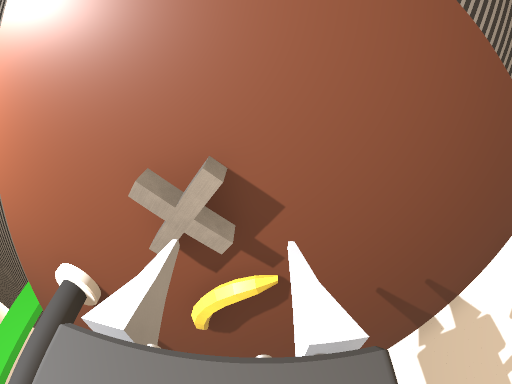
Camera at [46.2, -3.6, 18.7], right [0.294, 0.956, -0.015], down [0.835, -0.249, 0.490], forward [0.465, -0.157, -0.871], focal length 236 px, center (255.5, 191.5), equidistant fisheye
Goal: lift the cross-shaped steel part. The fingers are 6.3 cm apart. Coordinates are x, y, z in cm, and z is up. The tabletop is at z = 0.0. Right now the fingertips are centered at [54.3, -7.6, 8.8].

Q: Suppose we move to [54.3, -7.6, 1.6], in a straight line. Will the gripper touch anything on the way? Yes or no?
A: Yes
